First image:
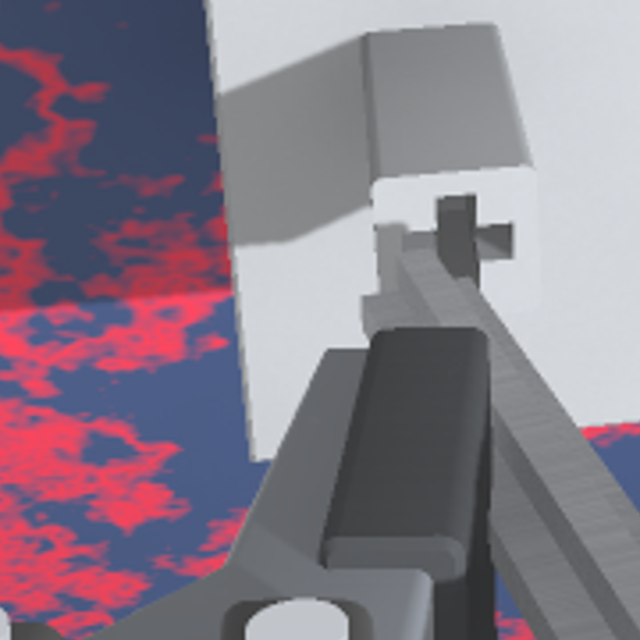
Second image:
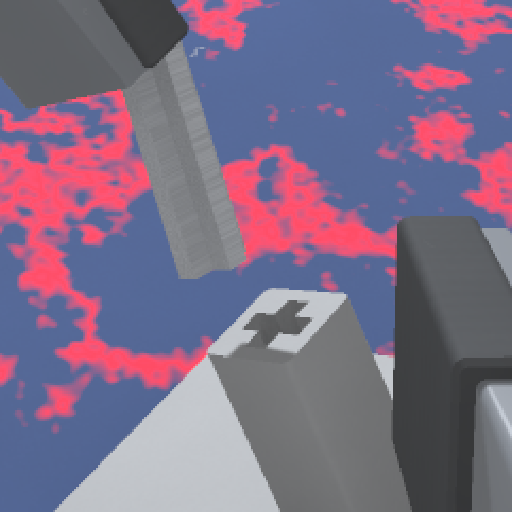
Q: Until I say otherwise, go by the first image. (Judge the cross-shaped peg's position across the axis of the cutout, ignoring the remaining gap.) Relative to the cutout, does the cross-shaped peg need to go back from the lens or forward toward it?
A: Back from the lens, 1.6 mm.

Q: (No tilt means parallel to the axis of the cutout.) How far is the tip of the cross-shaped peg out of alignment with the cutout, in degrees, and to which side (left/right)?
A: 12 degrees, left

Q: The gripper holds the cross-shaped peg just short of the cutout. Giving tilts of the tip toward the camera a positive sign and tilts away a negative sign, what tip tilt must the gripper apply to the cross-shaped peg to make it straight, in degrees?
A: +3°

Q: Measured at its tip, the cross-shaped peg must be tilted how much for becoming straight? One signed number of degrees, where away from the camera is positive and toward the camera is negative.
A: -3°

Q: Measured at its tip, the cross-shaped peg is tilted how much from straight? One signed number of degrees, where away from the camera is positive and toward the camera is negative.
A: +3°

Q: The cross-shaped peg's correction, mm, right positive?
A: 3.9 mm

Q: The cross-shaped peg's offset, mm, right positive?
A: -3.9 mm
